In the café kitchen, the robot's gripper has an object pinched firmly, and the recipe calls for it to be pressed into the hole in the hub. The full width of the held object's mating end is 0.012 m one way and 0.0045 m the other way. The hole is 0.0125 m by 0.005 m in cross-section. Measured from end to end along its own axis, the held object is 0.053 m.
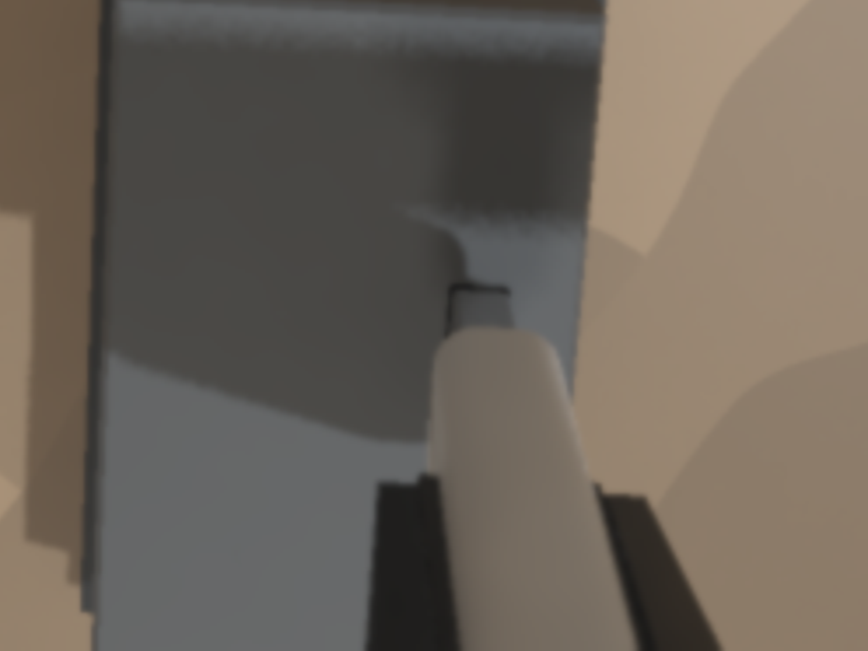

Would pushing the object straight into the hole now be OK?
Yes. It's lined up and straight, so push it straight in.

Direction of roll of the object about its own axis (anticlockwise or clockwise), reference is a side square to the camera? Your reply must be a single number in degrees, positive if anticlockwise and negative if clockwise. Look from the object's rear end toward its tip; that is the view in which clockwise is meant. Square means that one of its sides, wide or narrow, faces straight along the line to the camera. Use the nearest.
-13

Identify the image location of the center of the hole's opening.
[474, 356]

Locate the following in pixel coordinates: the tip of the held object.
[475, 359]

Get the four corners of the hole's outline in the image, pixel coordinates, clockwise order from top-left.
[448, 283], [510, 286], [499, 429], [438, 425]

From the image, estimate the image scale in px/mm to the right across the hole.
12.4

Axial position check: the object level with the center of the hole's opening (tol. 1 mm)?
Yes

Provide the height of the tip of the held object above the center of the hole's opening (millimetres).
0.2

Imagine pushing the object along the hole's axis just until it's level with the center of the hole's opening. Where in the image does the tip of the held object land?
[475, 358]

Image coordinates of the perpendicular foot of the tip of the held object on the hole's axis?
[474, 357]
